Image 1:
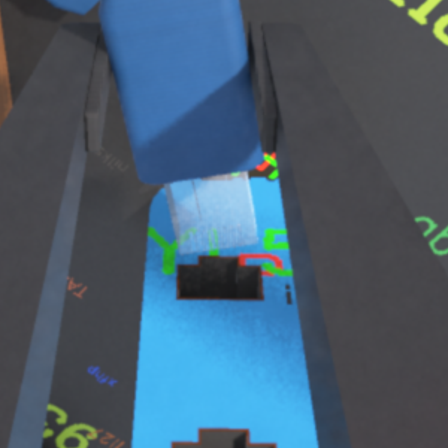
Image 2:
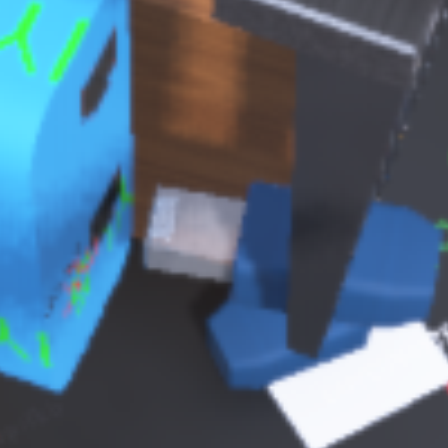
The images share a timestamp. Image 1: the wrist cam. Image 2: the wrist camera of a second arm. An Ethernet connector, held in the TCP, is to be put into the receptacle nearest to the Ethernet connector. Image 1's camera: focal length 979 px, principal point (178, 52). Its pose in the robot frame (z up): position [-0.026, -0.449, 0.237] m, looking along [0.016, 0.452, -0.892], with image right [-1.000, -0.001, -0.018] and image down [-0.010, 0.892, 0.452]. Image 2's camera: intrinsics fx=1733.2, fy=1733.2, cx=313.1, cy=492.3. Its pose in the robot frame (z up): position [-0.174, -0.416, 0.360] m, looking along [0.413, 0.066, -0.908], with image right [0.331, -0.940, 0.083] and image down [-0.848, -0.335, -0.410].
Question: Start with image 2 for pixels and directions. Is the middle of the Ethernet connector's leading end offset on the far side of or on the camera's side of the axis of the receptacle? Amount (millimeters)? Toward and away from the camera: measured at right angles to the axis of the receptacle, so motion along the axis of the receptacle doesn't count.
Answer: far side, 1 mm

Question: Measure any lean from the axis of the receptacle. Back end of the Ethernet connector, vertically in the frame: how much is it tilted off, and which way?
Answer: 9°, up

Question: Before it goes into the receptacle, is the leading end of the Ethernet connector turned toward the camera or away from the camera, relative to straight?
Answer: toward

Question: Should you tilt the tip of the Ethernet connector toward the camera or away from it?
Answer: away
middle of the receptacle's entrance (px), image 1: (219, 282)
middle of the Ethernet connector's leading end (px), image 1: (218, 236)
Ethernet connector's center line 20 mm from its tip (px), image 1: (195, 123)
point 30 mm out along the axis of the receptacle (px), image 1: (224, 111)
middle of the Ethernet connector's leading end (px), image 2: (150, 226)
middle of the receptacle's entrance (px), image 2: (105, 208)
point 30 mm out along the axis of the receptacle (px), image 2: (278, 268)
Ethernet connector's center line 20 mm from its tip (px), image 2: (271, 247)
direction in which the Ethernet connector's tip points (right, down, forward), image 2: [-0.99, -0.17, 0.00]
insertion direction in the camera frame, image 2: [-0.94, -0.34, 0.07]
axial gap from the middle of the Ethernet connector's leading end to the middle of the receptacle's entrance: 8 mm
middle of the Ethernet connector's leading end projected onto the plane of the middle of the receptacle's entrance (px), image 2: (106, 211)
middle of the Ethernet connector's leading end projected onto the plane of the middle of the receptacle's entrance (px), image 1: (217, 276)
